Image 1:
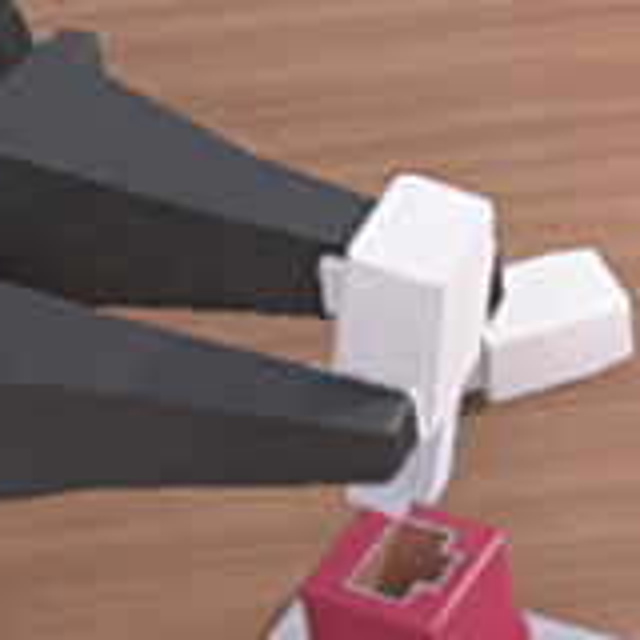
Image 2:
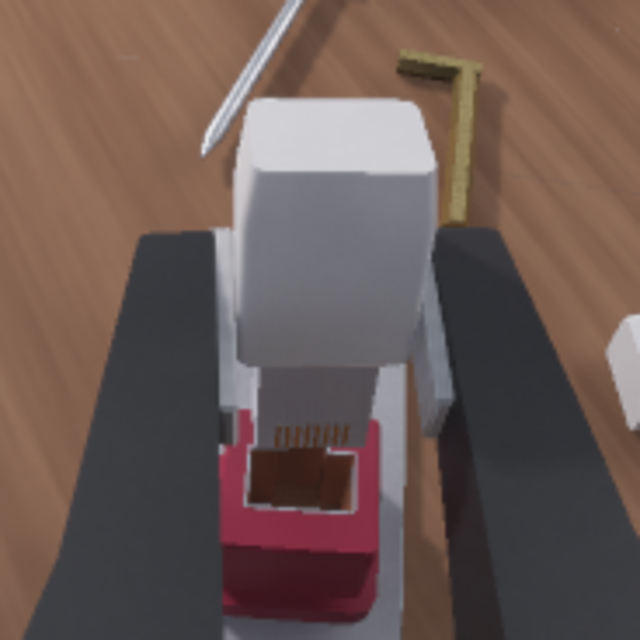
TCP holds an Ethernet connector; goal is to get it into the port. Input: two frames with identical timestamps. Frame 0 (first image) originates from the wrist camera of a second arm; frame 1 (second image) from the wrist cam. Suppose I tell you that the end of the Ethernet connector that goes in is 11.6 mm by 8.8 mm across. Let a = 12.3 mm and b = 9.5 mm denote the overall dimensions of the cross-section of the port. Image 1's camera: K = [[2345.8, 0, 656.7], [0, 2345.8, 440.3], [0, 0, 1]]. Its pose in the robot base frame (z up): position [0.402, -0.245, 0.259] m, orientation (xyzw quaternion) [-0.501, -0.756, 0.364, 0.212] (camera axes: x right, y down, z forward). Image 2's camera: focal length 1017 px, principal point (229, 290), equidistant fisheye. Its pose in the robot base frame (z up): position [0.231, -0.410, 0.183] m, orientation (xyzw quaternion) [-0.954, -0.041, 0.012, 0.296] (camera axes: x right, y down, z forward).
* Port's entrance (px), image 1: (401, 559)
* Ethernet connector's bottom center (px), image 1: (394, 476)
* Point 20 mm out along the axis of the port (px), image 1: (381, 427)
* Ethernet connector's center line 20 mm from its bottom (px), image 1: (408, 349)
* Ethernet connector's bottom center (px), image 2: (307, 425)
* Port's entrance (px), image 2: (301, 479)
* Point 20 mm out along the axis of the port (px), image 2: (313, 398)
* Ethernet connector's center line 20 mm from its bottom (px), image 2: (323, 286)
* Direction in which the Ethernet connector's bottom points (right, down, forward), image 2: [-0.02, 0.73, 0.68]
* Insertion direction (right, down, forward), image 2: [0.00, 0.57, 0.82]
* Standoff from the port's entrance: 12.8 mm
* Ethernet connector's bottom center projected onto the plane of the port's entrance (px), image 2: (299, 474)
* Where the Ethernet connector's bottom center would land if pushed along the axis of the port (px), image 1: (407, 559)

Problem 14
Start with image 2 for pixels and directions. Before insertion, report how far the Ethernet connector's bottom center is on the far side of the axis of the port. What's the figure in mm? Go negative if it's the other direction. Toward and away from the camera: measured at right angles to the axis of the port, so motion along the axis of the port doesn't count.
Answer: 0.6

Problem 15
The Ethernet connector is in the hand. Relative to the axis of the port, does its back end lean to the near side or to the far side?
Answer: Far side

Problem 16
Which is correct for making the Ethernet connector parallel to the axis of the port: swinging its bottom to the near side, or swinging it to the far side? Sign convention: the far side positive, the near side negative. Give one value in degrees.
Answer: 12
